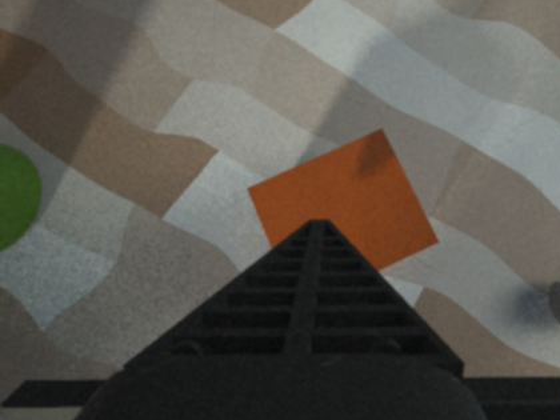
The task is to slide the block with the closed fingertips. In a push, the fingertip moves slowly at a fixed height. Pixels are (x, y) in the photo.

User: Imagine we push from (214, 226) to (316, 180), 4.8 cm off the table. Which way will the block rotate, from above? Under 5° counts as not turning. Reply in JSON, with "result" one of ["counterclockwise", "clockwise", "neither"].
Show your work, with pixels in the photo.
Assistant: In the photo, it goes mostly right.
The center of mass is at (341, 219).
The push's line passes above the center of mass.
Pushing right, above the center of mass, turns it clockwise.
Answer: {"result": "clockwise"}
